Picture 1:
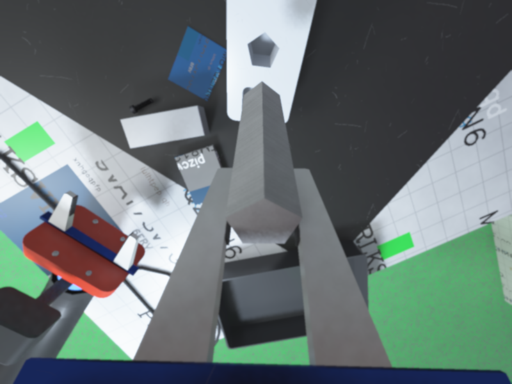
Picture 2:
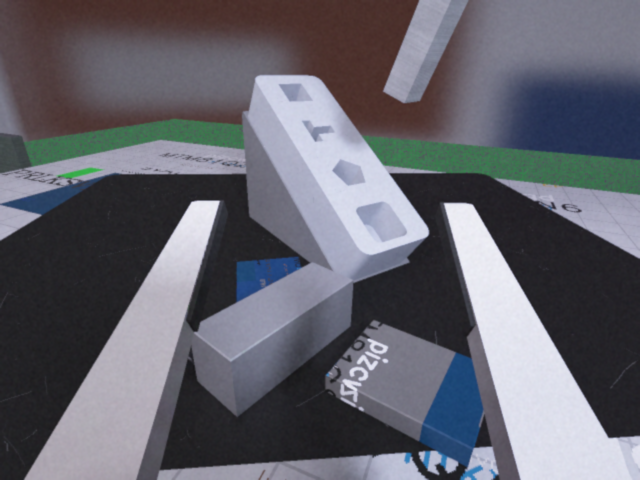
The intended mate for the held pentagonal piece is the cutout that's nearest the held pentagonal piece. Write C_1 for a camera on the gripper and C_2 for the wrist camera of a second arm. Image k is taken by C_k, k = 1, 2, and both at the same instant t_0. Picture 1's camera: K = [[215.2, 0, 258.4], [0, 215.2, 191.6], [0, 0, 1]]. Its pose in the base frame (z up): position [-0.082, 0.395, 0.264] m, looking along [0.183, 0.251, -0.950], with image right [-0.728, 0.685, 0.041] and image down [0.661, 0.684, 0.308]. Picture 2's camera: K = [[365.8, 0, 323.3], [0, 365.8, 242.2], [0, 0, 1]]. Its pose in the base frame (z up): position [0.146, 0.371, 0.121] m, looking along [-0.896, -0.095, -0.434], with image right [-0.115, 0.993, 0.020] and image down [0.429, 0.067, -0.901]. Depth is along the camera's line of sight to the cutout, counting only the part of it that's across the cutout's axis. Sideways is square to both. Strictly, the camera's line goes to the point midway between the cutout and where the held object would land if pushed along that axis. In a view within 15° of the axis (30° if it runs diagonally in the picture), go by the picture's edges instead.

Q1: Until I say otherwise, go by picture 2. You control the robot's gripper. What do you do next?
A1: Swing the held pentagonal piece's back end 5.8 degrees right and 4.8 degrees towards the camera, pivoting on its leading end. Turn it 6.6 degrees clockwise, as seen from its back end. Shift the held pentagonal piece 4.3 mm left and 2.5 mm away from the camera. Then guide it straight in.
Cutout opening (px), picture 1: (262, 52)
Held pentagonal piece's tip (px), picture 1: (261, 100)
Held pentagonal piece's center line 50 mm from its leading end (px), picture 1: (262, 138)
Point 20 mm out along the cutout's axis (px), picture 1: (262, 61)
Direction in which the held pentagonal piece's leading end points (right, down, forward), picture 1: [0.00, -0.69, 0.73]
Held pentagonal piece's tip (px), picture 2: (400, 93)
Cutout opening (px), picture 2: (349, 172)
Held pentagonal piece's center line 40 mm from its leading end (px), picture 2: (431, 21)
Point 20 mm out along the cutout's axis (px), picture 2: (359, 153)
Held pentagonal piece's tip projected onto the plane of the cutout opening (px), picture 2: (353, 177)
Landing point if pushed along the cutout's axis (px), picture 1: (262, 58)
